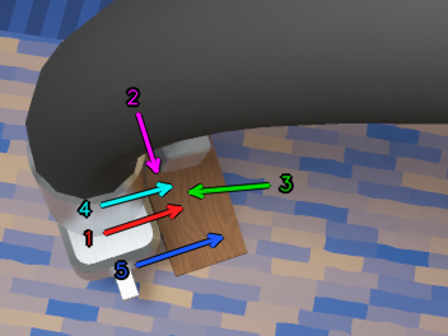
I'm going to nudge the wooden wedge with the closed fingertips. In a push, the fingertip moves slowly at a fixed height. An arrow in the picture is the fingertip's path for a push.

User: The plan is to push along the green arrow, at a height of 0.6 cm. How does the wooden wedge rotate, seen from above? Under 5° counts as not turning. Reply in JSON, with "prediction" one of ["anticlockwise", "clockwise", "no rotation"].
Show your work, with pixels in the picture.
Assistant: The push goes from [268, 185] to [191, 192].
In the picture, it goes mostly left.
The center of mass is at [186, 191].
The push's line passes through the center of mass.
Pushing left, through the center of mass, slides it with almost no turn.
Answer: {"prediction": "no rotation"}
